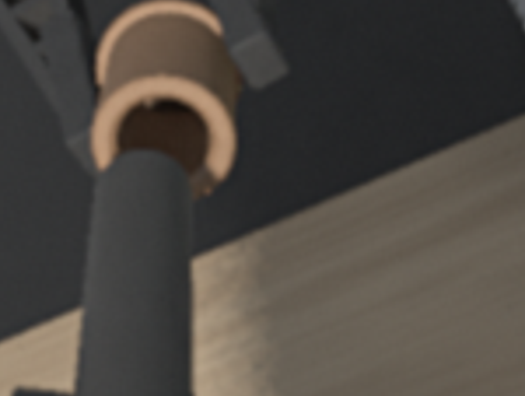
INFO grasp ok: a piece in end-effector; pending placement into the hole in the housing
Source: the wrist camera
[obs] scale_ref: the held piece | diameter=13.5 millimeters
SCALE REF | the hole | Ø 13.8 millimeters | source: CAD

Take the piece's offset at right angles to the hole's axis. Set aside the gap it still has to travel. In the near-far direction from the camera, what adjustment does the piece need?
Move it nearer the camera.

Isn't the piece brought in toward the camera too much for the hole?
No

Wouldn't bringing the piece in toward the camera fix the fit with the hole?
Yes

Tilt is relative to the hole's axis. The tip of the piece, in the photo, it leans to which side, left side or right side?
left

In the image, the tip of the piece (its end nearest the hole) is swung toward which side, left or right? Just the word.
left

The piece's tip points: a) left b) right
a

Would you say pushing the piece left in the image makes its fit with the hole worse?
Yes
